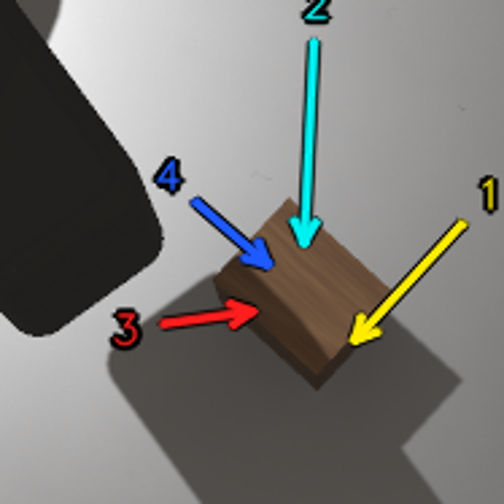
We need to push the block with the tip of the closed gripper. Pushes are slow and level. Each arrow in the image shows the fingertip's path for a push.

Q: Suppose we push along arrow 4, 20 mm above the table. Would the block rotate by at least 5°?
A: No
